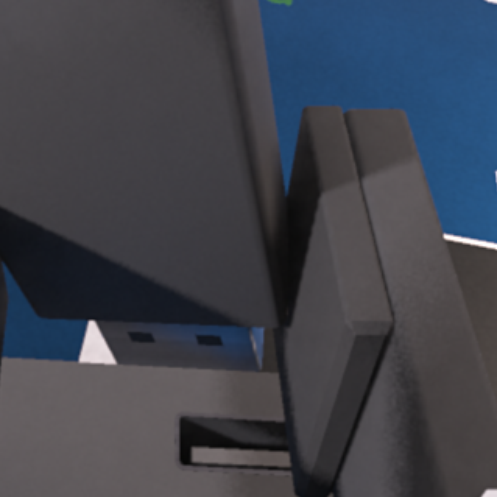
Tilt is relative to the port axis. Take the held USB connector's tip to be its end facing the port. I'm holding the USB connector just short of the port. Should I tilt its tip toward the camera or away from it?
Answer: Toward the camera.
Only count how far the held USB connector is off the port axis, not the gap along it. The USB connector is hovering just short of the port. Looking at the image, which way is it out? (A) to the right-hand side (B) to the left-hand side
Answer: B
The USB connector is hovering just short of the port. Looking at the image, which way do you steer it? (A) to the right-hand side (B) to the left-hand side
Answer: A
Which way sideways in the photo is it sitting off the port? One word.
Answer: left
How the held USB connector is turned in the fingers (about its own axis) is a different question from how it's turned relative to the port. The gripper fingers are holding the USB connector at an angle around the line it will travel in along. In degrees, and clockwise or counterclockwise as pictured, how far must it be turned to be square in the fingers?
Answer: 9 degrees, counterclockwise
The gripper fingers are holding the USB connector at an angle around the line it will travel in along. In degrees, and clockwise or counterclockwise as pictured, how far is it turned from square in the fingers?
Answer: 9 degrees, clockwise
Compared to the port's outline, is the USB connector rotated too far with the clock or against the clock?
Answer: with
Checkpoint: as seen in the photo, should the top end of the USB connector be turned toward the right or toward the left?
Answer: right
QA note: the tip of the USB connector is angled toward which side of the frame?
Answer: Right
